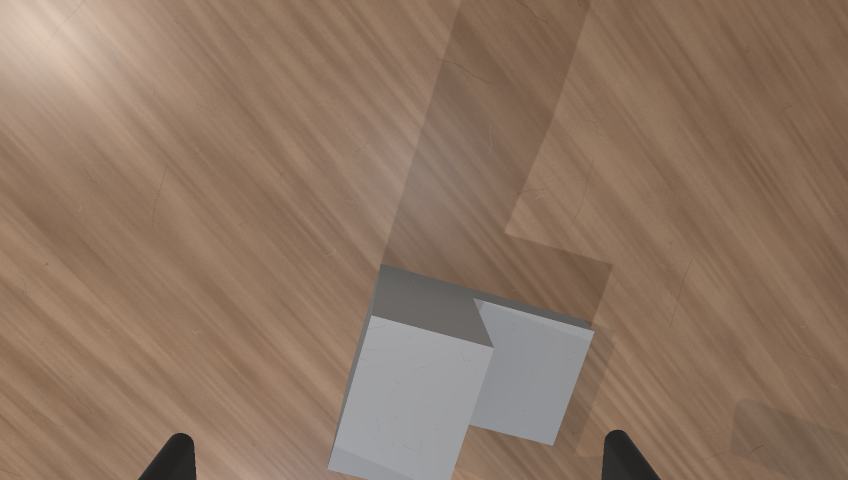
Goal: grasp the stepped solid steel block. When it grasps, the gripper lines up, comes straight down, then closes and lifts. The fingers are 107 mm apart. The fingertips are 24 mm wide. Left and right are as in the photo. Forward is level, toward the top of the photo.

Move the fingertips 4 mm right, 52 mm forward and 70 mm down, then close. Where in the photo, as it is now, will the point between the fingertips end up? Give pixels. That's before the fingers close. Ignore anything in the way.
(411, 232)

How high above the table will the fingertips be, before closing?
15 mm

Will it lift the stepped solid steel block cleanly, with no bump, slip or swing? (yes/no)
no

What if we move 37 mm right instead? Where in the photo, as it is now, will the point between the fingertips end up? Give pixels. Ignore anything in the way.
(540, 465)

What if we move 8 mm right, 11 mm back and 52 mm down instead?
(424, 411)
